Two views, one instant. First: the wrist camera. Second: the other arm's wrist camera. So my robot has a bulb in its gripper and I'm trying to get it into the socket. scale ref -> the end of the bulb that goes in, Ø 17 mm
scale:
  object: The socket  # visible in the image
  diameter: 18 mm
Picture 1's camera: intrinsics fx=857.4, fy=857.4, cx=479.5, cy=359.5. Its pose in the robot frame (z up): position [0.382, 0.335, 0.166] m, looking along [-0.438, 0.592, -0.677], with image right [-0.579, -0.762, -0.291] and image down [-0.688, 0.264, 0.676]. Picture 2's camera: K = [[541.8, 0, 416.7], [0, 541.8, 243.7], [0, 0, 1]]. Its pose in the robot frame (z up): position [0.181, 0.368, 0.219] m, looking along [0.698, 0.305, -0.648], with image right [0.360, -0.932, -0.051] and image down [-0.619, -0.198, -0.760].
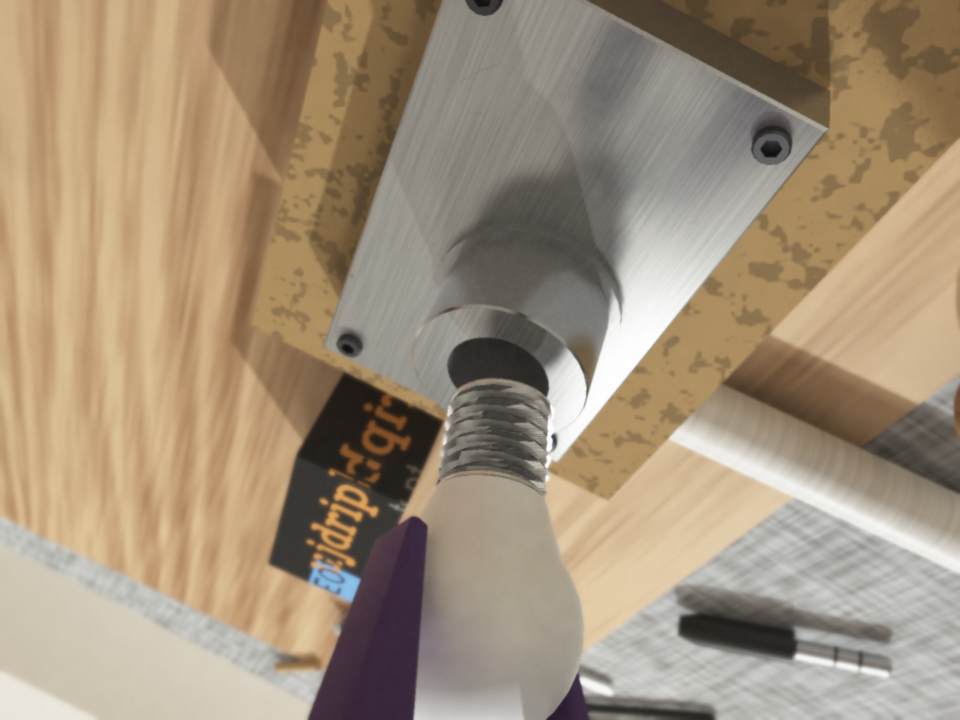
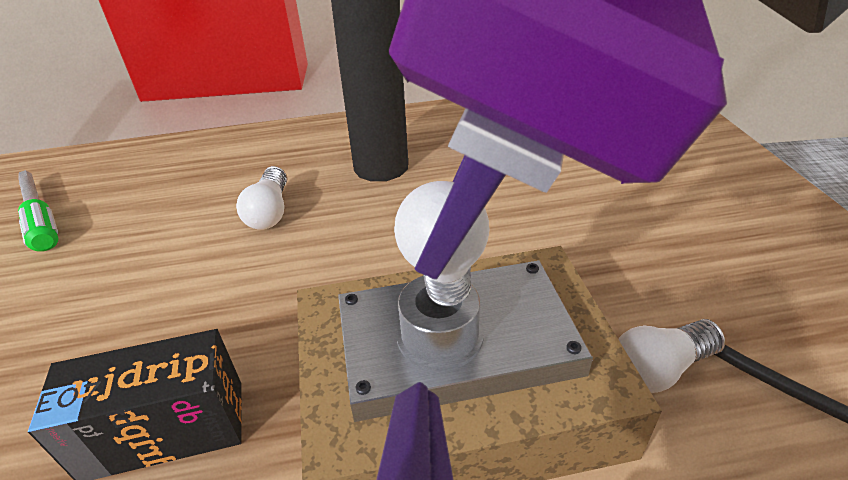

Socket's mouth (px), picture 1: [497, 377]
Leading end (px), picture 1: [501, 405]
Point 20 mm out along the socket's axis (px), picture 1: [461, 467]
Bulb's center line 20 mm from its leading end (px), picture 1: [487, 520]
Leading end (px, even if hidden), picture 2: [448, 287]
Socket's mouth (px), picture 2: [438, 300]
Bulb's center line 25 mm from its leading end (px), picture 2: [444, 248]
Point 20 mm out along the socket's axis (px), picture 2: [437, 261]
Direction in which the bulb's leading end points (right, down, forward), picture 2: [0.11, 0.58, 0.81]
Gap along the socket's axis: 8.2 mm
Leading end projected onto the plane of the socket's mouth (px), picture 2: [449, 302]
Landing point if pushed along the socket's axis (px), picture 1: [515, 370]
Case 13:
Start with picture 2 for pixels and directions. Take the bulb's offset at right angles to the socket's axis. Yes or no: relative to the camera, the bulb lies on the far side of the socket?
No
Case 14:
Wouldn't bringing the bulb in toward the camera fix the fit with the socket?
No
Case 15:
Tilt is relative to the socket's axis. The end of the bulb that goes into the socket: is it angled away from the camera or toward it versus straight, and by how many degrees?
Away from the camera, 14°
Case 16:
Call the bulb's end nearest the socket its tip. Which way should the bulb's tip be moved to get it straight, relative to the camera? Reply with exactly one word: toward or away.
toward
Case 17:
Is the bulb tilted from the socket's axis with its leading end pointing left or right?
Right
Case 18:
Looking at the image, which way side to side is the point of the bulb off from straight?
Right
